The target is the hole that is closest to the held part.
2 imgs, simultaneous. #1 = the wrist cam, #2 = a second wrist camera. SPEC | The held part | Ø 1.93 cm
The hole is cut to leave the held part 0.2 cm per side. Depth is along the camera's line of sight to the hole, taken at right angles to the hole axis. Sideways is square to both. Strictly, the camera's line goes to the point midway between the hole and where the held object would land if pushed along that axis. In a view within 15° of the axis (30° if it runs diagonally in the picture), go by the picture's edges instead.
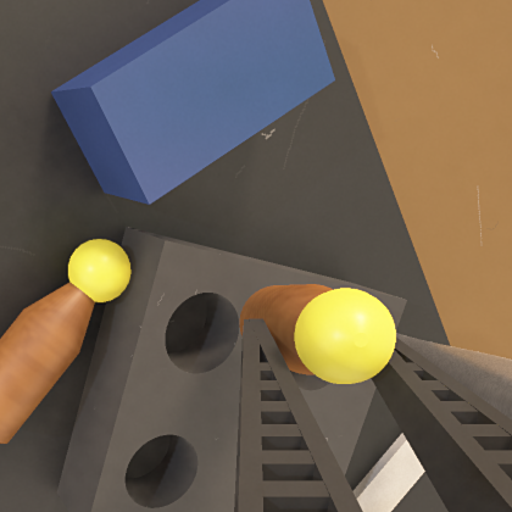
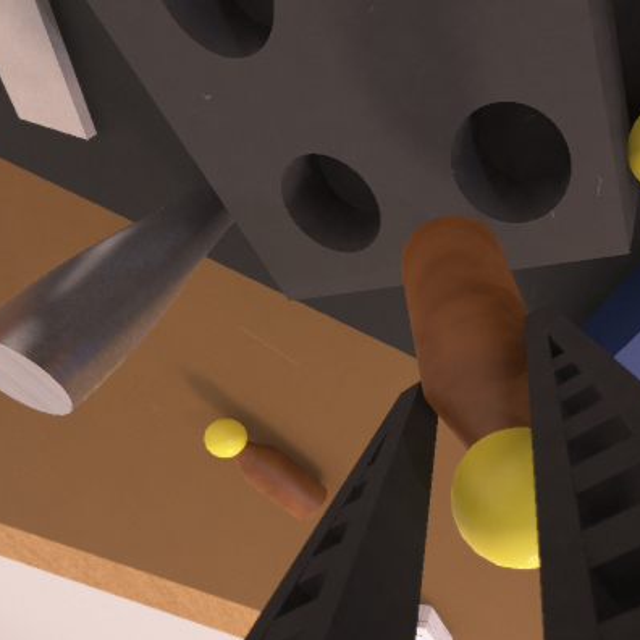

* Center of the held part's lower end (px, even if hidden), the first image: [276, 322]
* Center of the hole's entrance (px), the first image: [202, 333]
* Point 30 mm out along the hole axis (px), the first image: [265, 369]
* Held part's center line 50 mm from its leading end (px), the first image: [338, 335]
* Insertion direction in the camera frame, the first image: [-0.38, -0.29, 0.88]
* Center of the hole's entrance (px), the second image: [509, 167]
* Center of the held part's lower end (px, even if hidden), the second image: [451, 260]
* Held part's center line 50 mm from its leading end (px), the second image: [513, 476]
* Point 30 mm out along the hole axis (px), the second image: [465, 256]
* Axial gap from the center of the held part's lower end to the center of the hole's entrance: 1.47 cm
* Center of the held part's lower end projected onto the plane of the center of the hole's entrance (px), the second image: [471, 220]
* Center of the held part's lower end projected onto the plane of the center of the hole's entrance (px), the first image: [245, 308]
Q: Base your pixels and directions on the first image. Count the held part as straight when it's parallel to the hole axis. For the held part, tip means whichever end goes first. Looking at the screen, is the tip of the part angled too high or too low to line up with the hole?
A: Too low
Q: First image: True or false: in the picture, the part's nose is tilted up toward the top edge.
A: False
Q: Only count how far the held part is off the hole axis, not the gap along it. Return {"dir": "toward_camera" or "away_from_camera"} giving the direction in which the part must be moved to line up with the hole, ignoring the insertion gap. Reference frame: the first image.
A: {"dir": "toward_camera"}
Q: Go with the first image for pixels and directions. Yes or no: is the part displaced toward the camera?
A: No
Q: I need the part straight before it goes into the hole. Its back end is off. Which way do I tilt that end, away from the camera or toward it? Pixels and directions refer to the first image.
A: Away from the camera.
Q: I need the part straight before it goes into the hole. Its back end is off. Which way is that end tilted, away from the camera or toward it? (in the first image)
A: Toward the camera.
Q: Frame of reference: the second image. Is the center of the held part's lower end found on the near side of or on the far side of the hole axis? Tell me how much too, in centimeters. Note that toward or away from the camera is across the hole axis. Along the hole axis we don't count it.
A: Far side, 1.43 cm
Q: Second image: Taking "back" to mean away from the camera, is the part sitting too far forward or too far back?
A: too far back
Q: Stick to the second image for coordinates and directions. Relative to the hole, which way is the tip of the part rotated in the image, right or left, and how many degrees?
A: Left, 23 degrees
